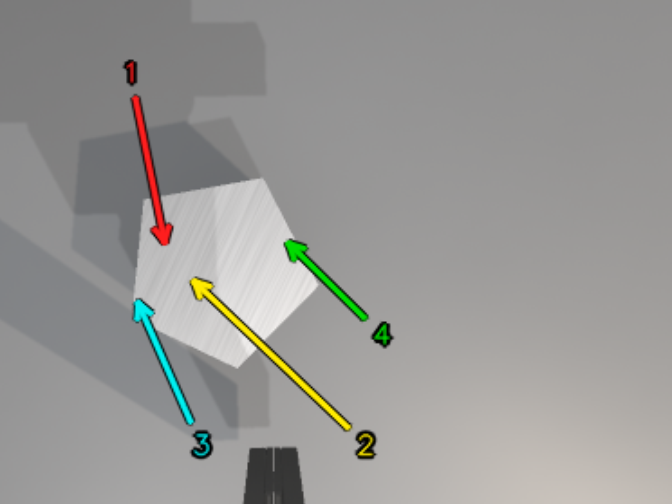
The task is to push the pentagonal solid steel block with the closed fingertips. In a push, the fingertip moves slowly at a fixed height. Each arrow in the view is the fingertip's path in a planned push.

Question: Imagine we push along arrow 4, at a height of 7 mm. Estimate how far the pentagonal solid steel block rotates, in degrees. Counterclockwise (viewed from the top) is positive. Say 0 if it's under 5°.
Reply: 26
